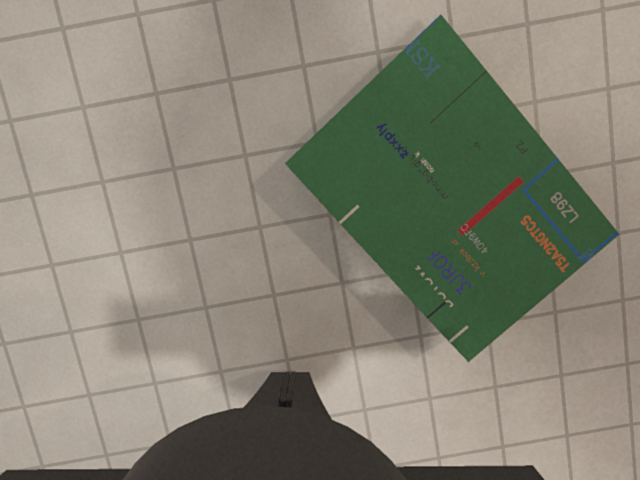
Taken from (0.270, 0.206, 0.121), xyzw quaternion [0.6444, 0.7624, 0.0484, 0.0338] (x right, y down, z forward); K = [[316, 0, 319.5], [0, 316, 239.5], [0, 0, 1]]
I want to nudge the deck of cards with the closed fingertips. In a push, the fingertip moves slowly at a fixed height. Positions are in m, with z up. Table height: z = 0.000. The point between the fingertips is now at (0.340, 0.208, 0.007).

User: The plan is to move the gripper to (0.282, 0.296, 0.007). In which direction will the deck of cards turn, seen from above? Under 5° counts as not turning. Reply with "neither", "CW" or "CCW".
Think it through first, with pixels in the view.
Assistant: The push goes from (290, 384) to (549, 273).
In the view, it goes mostly right.
The center of mass is at (444, 199).
The push's line passes below the center of mass.
Pushing right, below the center of mass, turns it counterclockwise.
Answer: CCW

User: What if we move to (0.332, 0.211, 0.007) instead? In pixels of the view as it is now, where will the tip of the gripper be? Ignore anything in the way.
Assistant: (301, 365)
